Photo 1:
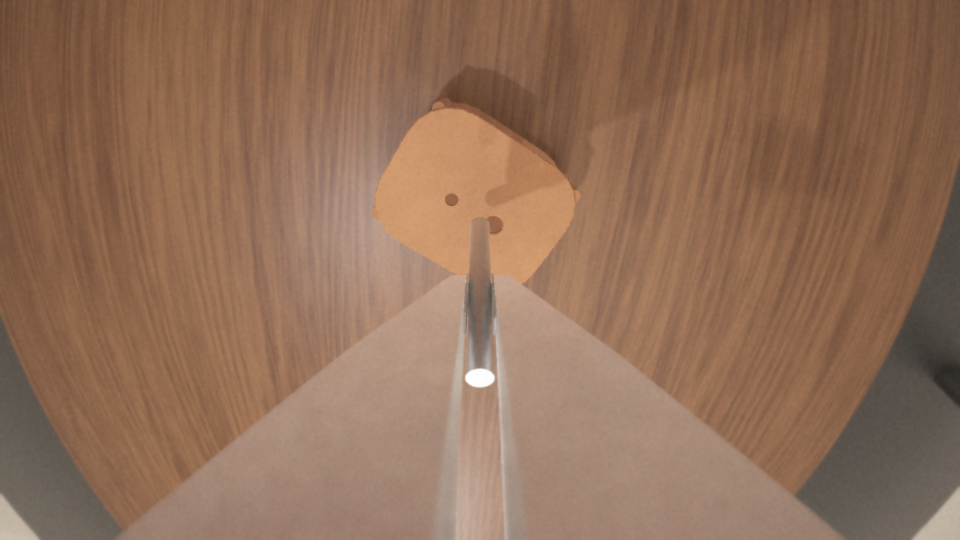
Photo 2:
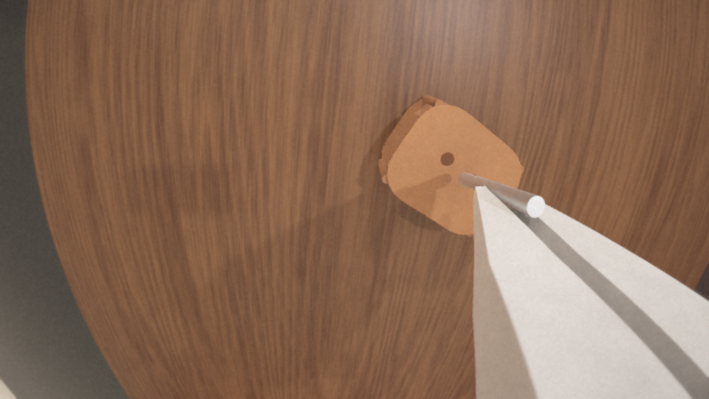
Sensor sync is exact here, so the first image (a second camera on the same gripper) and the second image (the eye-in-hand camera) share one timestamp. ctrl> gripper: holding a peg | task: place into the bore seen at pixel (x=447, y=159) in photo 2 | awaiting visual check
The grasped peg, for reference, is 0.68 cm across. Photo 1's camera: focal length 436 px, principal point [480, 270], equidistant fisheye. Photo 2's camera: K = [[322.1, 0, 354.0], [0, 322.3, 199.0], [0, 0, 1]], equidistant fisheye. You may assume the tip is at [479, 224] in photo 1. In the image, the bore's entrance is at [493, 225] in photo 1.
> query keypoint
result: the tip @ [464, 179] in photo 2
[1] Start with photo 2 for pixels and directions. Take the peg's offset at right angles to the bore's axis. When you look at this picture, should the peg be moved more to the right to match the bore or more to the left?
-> left
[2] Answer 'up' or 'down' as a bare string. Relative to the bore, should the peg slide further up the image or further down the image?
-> up
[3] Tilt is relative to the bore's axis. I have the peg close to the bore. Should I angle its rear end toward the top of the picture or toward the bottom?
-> Bottom
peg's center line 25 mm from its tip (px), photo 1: [479, 266]
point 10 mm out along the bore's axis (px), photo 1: [493, 233]
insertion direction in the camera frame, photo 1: [0.00, -0.43, 0.90]
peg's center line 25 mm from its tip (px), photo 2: [483, 186]
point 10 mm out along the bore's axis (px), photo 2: [452, 165]
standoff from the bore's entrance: 15.4 mm
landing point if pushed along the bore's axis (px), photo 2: [455, 169]
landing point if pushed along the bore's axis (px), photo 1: [480, 211]
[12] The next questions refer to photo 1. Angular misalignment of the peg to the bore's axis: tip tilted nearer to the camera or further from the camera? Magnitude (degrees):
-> 13 degrees nearer
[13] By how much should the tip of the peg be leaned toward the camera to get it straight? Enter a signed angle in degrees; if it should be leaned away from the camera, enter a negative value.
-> -13°
